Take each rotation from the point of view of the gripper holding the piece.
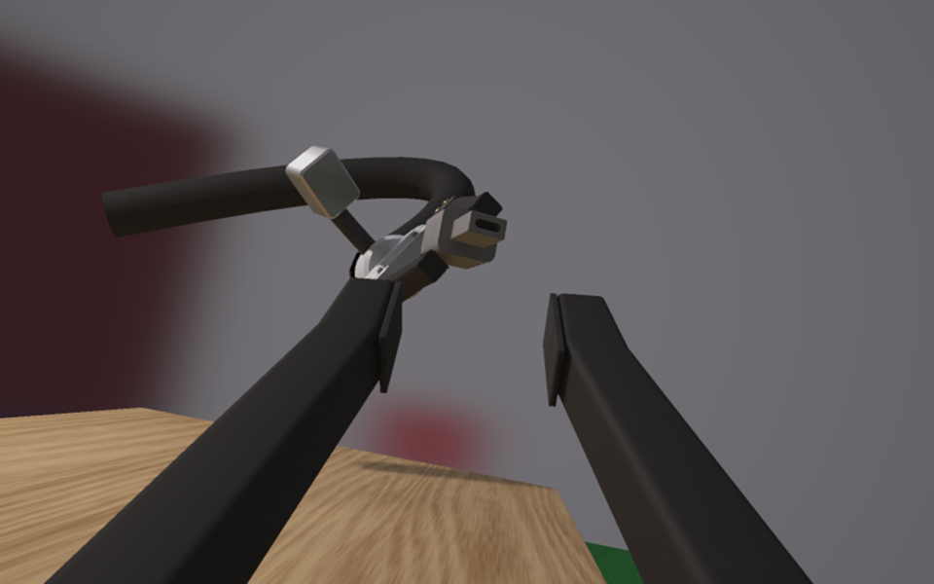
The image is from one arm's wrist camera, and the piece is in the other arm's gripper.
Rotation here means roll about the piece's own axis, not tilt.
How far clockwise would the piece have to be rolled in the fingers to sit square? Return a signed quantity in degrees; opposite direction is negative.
-32.0
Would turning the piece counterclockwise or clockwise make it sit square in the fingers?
counterclockwise
